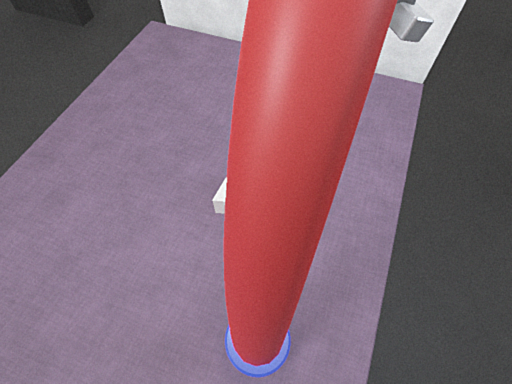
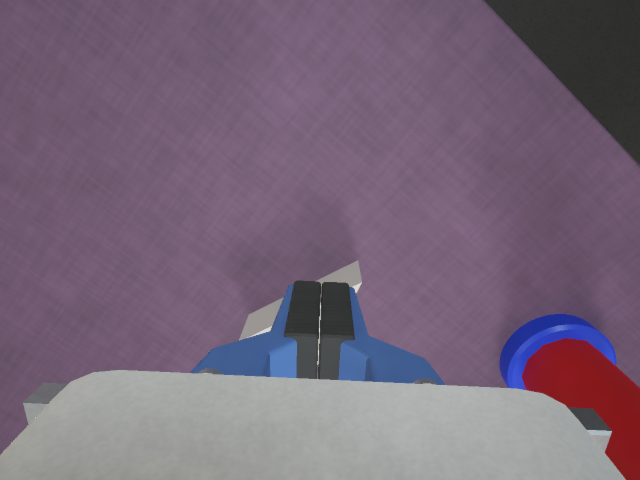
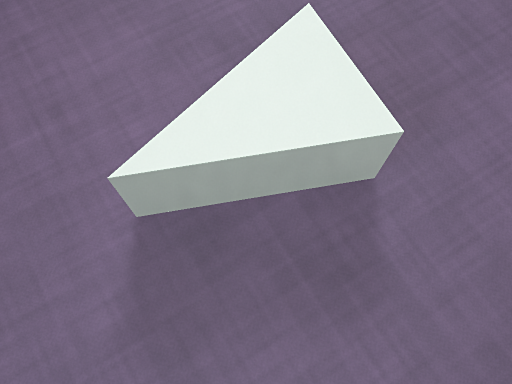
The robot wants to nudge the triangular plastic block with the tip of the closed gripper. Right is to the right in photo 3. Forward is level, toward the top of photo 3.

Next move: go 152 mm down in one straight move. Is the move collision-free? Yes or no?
Yes
